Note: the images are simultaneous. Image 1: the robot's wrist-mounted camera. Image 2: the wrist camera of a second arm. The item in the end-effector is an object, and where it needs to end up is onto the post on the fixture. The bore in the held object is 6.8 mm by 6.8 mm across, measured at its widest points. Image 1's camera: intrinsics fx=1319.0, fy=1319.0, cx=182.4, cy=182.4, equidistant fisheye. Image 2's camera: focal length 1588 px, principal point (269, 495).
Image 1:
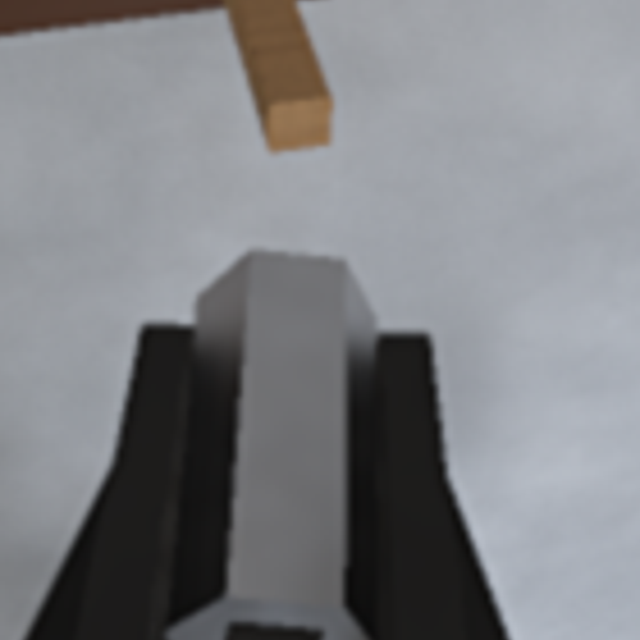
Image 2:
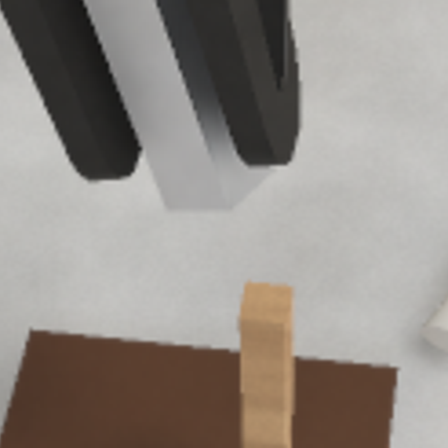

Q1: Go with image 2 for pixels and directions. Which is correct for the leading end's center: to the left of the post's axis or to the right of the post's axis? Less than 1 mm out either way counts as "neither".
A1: Left
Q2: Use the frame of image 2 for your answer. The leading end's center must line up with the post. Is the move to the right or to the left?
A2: Right
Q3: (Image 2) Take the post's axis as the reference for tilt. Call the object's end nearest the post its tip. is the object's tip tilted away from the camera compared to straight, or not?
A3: no
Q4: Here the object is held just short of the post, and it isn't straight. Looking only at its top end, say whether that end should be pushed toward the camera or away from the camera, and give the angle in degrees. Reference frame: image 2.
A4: Toward the camera, 3°
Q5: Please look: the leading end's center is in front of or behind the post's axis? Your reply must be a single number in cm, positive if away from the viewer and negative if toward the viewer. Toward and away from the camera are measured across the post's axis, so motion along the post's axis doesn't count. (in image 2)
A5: 0.10
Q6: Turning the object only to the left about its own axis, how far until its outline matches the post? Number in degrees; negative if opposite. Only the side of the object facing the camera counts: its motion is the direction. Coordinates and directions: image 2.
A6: -7
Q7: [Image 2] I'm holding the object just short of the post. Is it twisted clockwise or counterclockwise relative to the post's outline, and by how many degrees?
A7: Clockwise, 7 degrees.
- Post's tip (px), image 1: (300, 125)
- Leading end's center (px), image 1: (286, 304)
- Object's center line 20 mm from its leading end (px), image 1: (278, 503)
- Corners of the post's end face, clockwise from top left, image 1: (268, 105), (333, 96), (330, 145), (267, 153)
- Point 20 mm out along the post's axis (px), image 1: (350, 277)
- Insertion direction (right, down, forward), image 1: [-0.15, -0.69, 0.71]
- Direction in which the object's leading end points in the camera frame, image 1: [0.08, -0.69, 0.72]
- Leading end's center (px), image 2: (214, 171)
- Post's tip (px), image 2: (266, 302)
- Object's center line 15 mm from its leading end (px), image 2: (178, 69)
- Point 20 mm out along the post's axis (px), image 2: (265, 188)
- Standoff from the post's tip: 2.20 cm
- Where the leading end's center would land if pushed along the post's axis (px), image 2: (219, 297)
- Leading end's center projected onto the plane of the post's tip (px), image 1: (239, 133)
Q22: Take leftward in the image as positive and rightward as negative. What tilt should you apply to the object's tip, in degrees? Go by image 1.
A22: 13°
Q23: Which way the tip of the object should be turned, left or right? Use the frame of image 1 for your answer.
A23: It should be turned to the left.
